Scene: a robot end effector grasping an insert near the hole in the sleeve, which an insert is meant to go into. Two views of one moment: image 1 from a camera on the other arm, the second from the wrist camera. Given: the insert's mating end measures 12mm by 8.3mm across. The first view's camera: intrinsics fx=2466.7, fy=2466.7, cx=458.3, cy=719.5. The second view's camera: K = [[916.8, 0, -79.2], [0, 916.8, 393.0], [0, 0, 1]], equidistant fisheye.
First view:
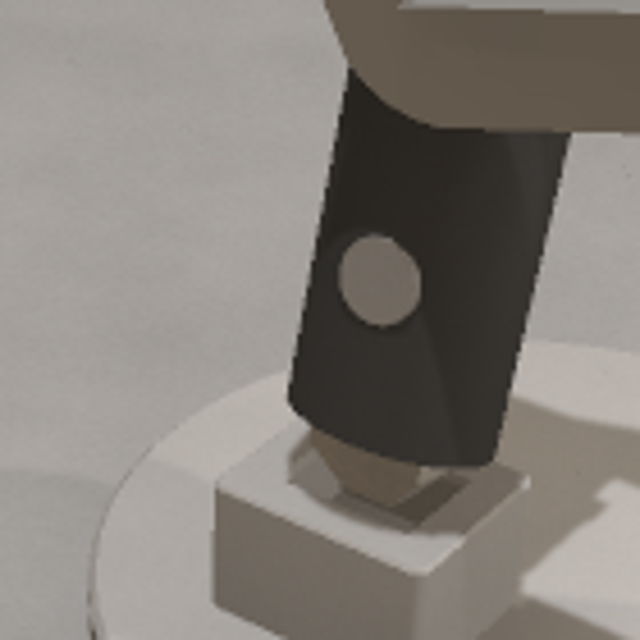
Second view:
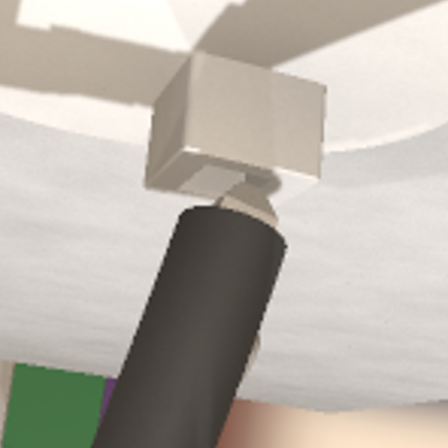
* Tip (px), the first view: [376, 492]
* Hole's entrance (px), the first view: [374, 478]
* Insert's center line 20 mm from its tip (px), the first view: [418, 291]
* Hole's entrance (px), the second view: [226, 185]
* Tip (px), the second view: [246, 190]
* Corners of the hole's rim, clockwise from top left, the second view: [181, 189], [208, 166], [275, 181], [242, 202]
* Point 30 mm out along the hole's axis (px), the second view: [200, 390]
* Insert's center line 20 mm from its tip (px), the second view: [202, 317]
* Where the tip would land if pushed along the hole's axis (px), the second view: [247, 186]
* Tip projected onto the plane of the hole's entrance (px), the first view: [375, 497]
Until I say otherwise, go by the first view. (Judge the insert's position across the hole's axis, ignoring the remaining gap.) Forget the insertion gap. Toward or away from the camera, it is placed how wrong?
Too much toward the camera
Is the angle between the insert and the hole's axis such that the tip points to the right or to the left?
Left
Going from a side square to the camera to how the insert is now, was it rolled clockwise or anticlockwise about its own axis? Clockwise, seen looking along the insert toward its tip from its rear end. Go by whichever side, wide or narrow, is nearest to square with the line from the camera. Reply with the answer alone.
Clockwise
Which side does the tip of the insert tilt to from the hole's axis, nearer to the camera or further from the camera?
Nearer
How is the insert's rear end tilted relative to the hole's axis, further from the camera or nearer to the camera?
Further
